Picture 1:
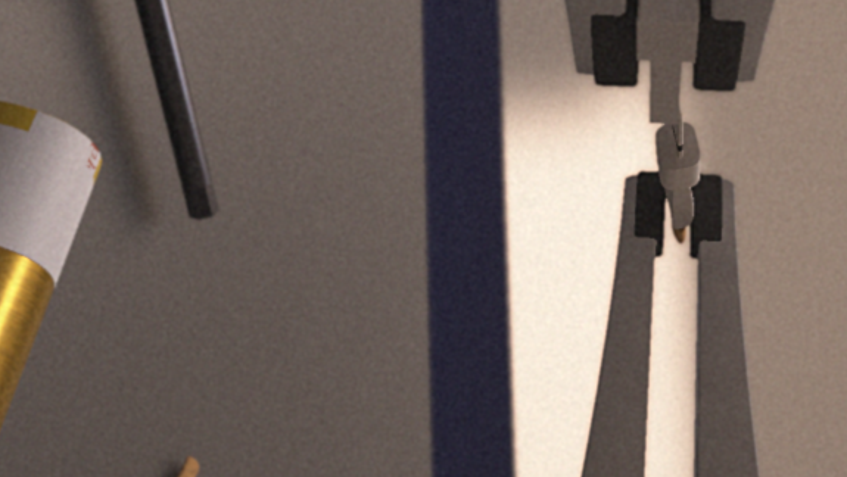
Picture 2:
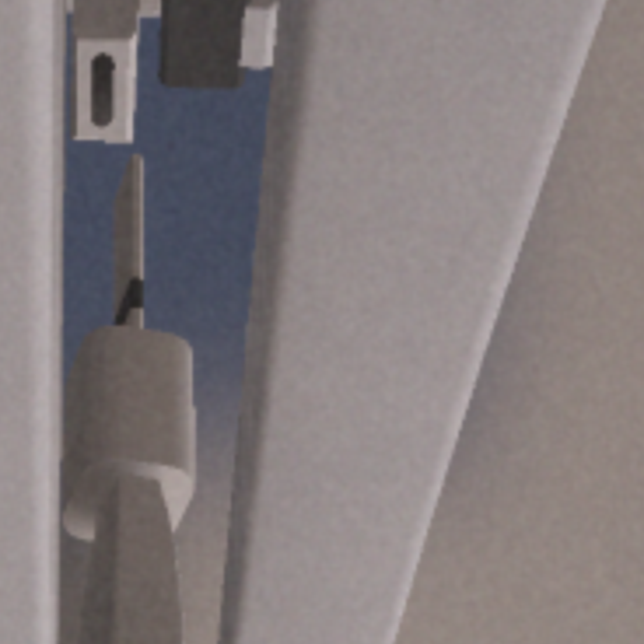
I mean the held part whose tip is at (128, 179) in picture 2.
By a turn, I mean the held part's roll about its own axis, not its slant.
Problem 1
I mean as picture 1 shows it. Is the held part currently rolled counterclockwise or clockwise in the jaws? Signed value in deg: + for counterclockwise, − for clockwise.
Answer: +14
